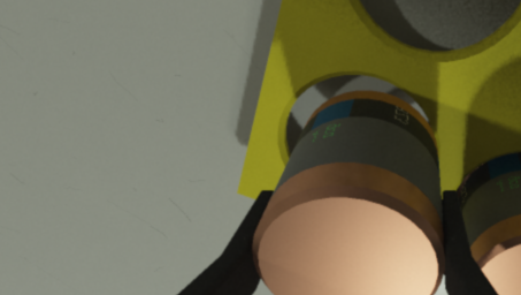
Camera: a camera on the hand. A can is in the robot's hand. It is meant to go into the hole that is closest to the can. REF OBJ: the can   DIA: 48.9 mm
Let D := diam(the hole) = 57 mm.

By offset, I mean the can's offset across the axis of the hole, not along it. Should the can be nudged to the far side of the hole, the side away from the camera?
Yes
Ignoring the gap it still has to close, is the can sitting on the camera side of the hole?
Yes
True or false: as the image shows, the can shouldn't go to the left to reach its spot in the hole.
False
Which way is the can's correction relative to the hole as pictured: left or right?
Left
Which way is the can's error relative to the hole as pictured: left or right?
Right
